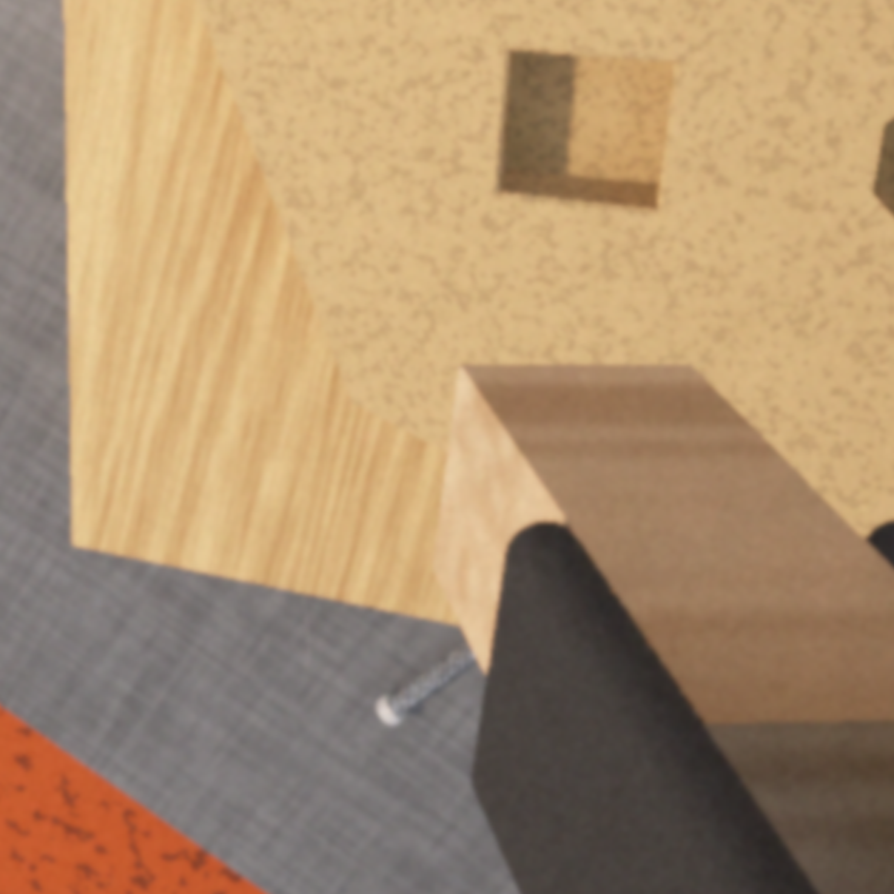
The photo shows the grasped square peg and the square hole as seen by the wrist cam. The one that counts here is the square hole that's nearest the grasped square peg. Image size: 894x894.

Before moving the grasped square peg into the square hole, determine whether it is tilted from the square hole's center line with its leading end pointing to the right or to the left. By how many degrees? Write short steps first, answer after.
Leading end at [559, 468]
30 mm back along its center line: [776, 771]
If it were straight, that would be at [532, 751]
The difference has a component of 251.1 px to the right
At about 20.29 px/mm, that's 251.1 / 20.29 = 12.4 mm
Its rear end leans asin(12.4 / 30) = 24° that way, so its leading end points to the left
=> Left, 24 degrees
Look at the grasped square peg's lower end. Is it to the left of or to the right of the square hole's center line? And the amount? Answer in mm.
Right, 0.9 mm
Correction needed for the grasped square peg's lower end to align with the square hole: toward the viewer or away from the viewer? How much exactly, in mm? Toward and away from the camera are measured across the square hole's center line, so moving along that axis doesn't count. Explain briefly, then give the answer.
Leading end at [559, 468], square hole at [583, 131]
Gap along the axis ≈ 70.0 mm
Pushed straight in, it lands at [589, 153]
Its miss has a component of 21.2 px away from the viewer
Scale that way ≈ 8.27 px/mm
Offset = 21.2 / 8.27 = 2.6 mm
=> Toward, 2.6 mm
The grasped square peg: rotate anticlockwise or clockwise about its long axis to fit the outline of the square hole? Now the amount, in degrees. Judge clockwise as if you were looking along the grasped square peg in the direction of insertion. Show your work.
Across its leading end, its midline runs from [445, 469] to [671, 468]
Matched to the square hole, that would run from [445, 474] to [672, 462]
So it's rolled about 3° clockwise
=> Anticlockwise, 3 degrees
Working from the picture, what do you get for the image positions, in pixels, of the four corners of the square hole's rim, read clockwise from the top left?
[509, 51], [674, 64], [657, 211], [498, 193]
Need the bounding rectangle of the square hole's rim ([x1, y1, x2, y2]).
[498, 51, 674, 211]
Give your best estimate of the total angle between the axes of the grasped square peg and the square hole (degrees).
24 degrees
